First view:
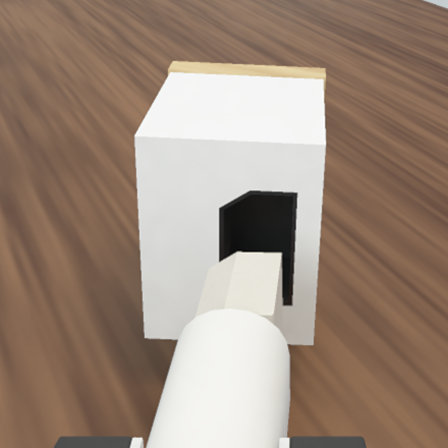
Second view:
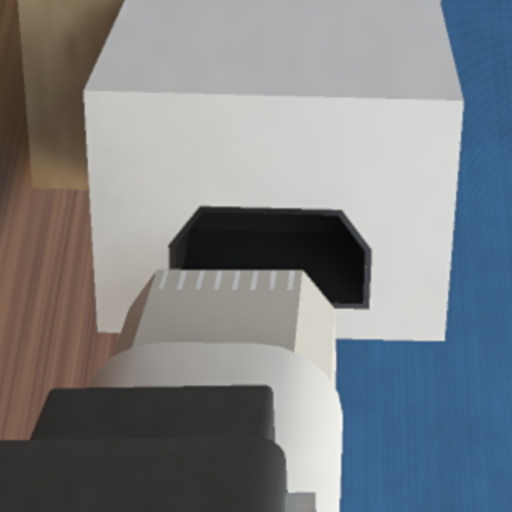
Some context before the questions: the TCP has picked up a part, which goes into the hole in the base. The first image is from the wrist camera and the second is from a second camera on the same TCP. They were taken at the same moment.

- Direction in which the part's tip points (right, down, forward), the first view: [0.04, -0.43, 0.90]

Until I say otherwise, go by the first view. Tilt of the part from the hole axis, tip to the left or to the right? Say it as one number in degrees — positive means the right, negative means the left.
2

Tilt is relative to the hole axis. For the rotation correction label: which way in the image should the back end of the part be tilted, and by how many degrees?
Right, 2°
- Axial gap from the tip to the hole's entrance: 1.27 cm

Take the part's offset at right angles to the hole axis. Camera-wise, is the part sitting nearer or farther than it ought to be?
farther

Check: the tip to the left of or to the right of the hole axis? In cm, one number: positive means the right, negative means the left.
-0.04
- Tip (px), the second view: (232, 316)

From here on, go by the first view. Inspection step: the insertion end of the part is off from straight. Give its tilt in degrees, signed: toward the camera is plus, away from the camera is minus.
2°

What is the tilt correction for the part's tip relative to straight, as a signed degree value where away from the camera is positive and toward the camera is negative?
+2°
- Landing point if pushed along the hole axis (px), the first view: (252, 265)
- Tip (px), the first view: (247, 307)

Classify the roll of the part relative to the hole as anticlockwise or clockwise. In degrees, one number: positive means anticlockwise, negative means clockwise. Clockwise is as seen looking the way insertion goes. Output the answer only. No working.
3

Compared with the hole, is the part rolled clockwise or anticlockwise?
Anticlockwise
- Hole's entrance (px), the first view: (257, 249)
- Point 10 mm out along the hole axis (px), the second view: (265, 308)
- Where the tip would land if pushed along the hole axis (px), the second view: (240, 251)
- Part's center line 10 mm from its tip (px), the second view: (221, 374)
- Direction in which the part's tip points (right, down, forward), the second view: [0.04, -0.35, 0.94]
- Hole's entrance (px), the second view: (270, 258)
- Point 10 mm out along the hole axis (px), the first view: (253, 280)
